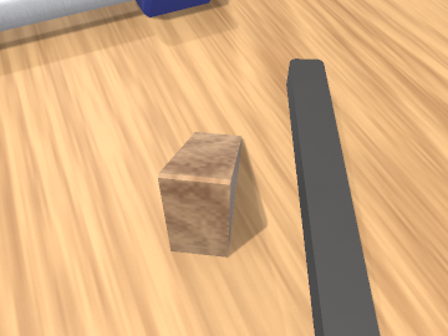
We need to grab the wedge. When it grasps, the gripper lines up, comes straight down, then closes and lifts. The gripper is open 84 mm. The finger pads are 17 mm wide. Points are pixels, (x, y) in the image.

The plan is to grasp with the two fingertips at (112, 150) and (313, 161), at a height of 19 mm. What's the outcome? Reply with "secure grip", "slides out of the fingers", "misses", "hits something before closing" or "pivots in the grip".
secure grip
